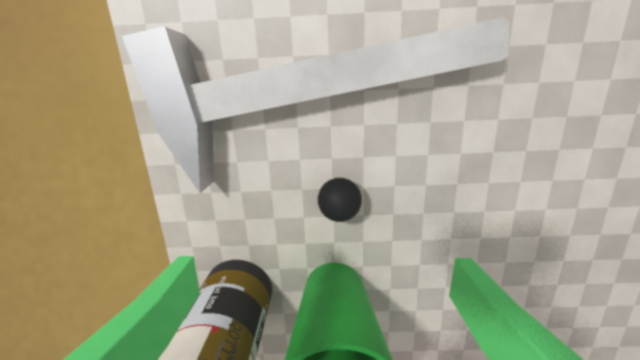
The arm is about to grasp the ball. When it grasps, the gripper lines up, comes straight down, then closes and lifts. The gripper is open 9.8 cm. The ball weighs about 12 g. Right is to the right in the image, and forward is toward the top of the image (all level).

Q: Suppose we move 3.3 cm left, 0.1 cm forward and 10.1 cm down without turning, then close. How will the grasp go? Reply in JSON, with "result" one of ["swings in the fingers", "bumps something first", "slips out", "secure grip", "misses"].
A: {"result": "bumps something first"}

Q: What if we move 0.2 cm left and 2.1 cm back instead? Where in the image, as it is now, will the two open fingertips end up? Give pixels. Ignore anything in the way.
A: (200, 319) and (440, 322)

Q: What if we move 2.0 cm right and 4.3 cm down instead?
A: (269, 224) and (454, 225)
